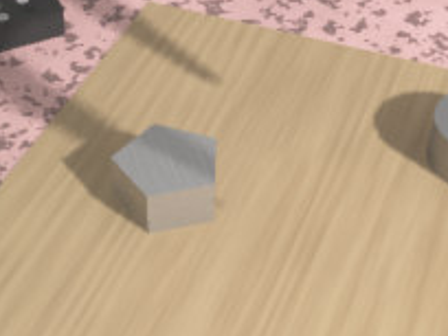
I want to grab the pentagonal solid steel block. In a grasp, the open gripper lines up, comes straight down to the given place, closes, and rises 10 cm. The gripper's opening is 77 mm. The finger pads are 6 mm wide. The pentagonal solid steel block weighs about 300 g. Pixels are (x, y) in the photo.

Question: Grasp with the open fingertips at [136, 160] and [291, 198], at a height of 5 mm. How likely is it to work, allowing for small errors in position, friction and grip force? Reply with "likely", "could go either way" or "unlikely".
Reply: could go either way
